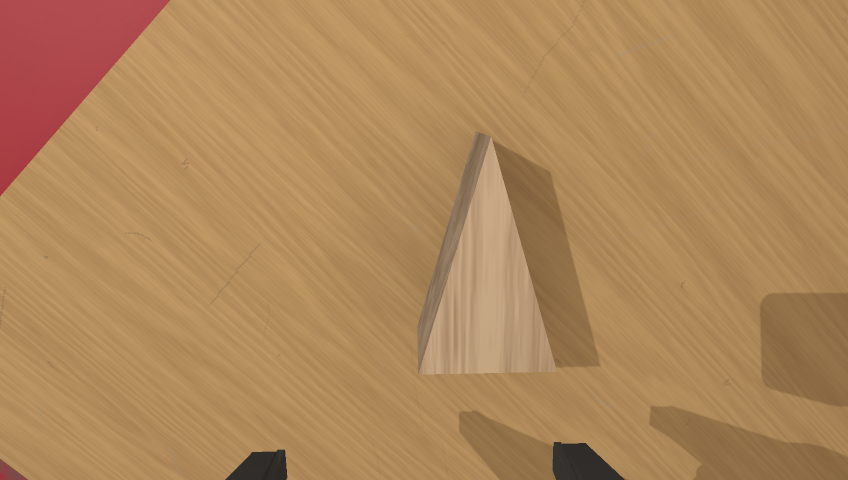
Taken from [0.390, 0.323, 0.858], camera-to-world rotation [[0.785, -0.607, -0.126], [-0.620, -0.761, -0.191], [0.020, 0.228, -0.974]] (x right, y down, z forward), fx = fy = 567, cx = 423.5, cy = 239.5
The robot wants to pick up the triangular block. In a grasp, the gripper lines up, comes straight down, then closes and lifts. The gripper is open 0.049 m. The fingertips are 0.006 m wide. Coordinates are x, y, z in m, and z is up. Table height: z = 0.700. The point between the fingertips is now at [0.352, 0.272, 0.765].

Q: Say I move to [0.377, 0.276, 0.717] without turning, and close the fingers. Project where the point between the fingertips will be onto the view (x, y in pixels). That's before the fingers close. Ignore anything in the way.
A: [485, 284]

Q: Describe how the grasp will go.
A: It's held firmly, and lifts cleanly.
